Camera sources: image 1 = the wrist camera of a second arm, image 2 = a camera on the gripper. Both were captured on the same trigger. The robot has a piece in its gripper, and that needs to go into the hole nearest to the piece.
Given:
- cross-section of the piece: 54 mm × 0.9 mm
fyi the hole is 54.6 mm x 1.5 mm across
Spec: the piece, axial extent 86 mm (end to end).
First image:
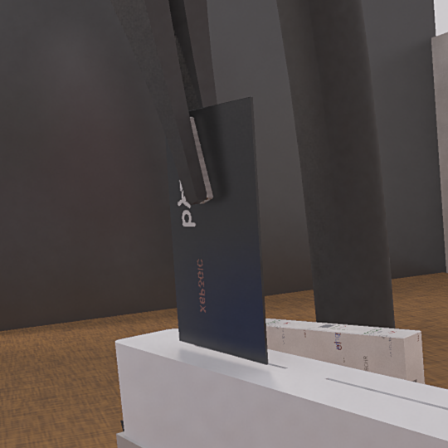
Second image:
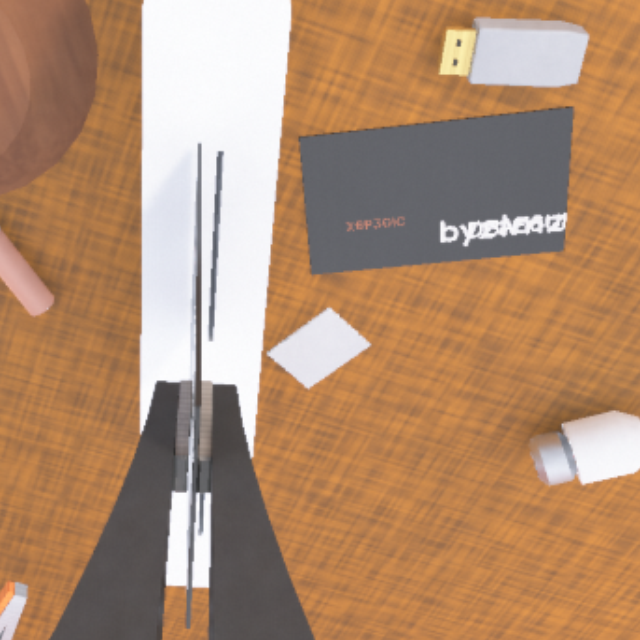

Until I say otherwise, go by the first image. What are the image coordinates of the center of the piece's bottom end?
[219, 351]
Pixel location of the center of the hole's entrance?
[236, 355]
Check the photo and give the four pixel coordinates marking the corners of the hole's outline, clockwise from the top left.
[195, 346], [198, 345], [286, 367], [283, 368]
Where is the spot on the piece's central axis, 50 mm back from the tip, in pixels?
[210, 211]
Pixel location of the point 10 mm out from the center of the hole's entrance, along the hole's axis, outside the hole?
[234, 328]
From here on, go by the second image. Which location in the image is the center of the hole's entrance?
[215, 251]
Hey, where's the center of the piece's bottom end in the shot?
[195, 243]
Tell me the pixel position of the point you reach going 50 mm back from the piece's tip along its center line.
[194, 383]
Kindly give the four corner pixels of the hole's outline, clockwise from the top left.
[217, 154], [223, 154], [213, 338], [207, 338]
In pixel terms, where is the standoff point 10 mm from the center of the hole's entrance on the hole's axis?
[214, 275]
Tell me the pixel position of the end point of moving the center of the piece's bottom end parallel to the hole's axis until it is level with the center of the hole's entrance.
[195, 239]
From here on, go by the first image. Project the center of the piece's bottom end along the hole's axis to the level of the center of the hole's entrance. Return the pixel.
[220, 357]
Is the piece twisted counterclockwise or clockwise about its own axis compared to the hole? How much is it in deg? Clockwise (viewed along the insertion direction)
0.0 degrees
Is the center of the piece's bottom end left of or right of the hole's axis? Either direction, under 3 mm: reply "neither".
Left
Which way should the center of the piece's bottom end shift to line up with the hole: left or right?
Right
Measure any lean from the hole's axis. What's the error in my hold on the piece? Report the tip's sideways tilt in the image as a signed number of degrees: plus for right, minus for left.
-1.6°
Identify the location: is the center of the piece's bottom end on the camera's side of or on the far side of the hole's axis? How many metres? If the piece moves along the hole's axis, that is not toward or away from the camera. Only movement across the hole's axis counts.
0.000 m
